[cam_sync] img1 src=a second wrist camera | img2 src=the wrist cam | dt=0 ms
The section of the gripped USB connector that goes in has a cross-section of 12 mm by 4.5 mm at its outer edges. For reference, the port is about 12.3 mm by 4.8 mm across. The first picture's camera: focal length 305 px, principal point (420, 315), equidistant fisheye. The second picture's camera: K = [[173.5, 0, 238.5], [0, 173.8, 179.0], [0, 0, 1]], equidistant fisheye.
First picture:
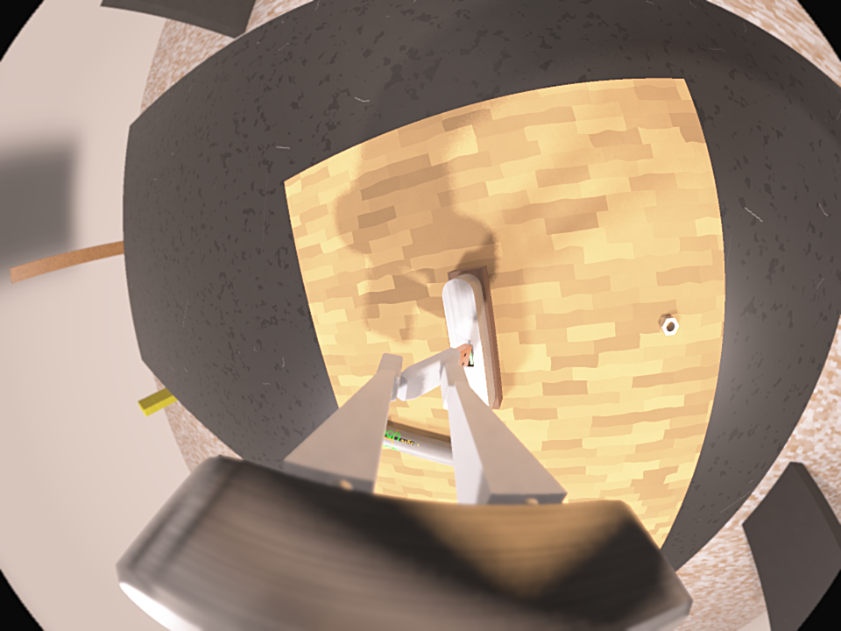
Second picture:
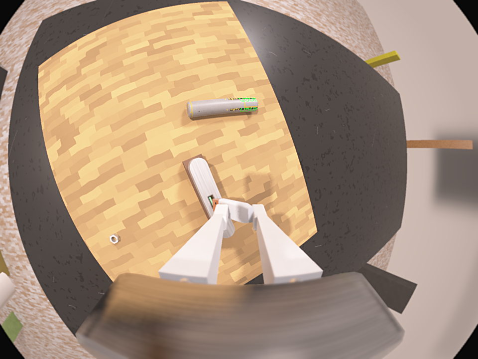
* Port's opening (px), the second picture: (212, 201)
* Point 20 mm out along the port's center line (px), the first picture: (458, 372)
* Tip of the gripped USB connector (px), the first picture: (466, 354)
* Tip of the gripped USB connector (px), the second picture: (214, 204)
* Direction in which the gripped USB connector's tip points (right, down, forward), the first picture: [0.66, -0.19, 0.73]
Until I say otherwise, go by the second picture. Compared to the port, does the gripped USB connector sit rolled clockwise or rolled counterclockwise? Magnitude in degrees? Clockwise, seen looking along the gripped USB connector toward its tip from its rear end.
21° clockwise
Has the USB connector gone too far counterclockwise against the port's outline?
No
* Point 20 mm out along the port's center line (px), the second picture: (218, 206)
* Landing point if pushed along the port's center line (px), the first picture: (468, 352)
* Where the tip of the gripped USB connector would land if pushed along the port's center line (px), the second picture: (213, 204)
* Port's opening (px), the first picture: (468, 356)
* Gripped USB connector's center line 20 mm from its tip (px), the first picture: (443, 366)
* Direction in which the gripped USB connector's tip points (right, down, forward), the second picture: [-0.64, -0.03, 0.77]
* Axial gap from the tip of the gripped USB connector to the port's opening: 3 mm
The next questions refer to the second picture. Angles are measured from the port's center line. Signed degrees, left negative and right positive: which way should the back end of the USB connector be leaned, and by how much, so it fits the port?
-18°
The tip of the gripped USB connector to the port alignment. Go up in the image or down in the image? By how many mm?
2 mm up
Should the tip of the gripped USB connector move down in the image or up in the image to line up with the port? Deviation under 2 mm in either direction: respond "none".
Up
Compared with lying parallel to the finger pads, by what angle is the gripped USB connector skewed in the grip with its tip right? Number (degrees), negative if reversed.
-40
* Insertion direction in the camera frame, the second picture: [-0.37, -0.08, 0.92]
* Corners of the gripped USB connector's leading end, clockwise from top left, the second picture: (212, 198), (216, 198), (217, 210), (213, 211)
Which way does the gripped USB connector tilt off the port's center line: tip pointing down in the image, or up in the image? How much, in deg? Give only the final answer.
2° down
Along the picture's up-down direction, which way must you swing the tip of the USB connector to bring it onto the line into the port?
Upward
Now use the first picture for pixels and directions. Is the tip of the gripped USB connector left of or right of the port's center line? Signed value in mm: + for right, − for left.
0
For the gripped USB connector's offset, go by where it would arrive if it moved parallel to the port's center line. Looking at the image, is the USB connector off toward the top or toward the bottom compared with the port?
It's off toward the top of the image.
